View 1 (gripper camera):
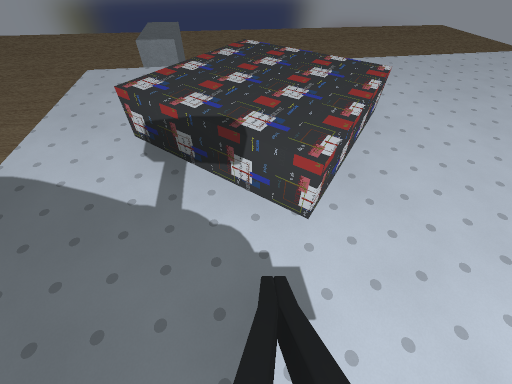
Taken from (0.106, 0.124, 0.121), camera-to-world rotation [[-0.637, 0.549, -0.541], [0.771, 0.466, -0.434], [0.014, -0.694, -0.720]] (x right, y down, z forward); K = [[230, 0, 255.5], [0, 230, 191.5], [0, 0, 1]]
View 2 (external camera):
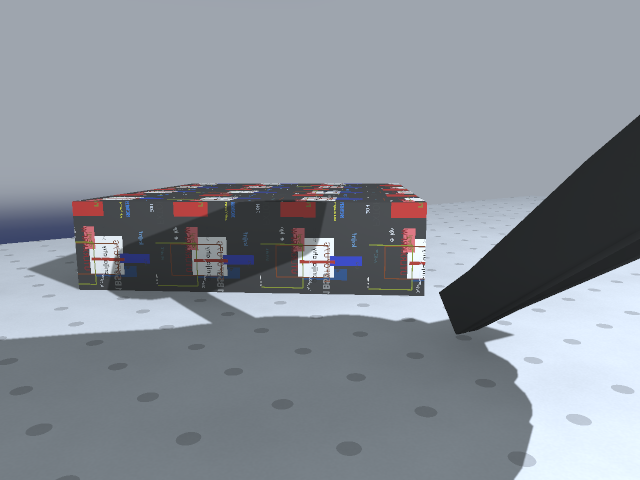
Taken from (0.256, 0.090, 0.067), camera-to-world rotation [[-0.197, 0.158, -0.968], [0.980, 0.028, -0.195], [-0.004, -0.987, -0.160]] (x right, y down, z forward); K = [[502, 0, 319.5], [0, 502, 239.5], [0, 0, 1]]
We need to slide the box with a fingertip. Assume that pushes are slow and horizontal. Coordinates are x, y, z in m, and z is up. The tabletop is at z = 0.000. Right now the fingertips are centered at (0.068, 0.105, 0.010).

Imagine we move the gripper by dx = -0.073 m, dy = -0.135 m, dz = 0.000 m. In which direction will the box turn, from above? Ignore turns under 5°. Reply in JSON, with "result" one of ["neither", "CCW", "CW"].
{"result": "CW"}
